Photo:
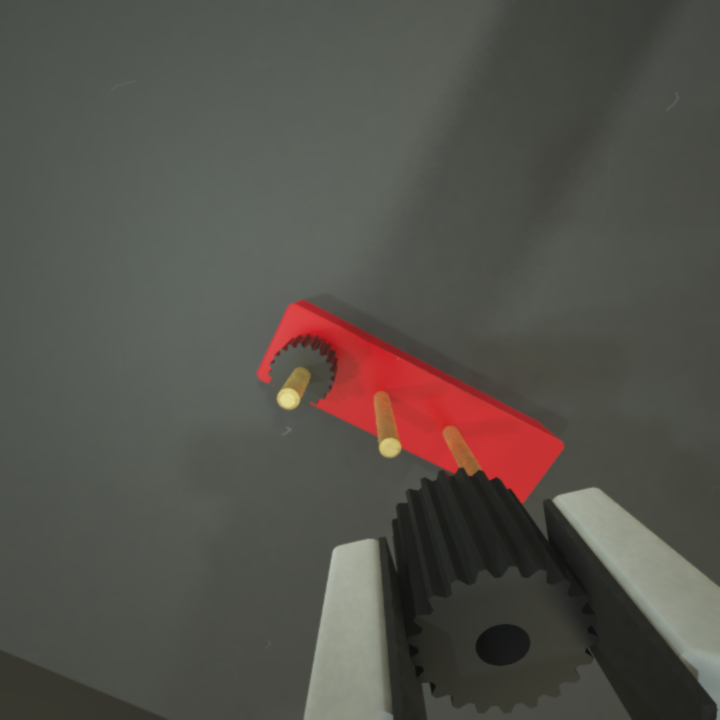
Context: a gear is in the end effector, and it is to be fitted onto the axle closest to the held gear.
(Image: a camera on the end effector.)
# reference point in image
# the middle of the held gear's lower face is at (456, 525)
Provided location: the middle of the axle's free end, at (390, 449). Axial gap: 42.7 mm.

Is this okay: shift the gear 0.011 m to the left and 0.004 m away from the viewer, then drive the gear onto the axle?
Yes. It's already straight, so go ahead.
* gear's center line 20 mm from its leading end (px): (496, 628)
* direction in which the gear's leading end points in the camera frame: [0.00, -0.25, 0.97]
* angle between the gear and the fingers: 2.2°
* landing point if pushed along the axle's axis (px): (419, 429)
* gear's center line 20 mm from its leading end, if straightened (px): (496, 628)
